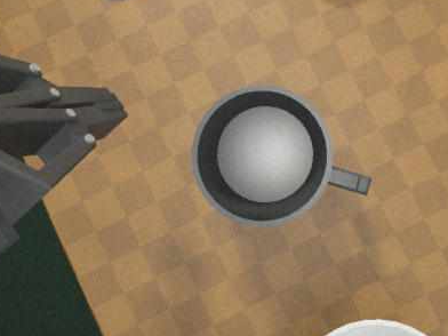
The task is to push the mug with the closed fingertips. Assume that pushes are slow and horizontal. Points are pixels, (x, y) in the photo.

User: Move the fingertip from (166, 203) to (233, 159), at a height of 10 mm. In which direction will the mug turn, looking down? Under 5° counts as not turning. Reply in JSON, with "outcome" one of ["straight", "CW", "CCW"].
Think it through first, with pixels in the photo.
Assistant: In the photo, it goes mostly right.
The center of mass is at (272, 156).
The push's line passes above the center of mass.
Pushing right, above the center of mass, turns it clockwise.
Answer: {"outcome": "CW"}
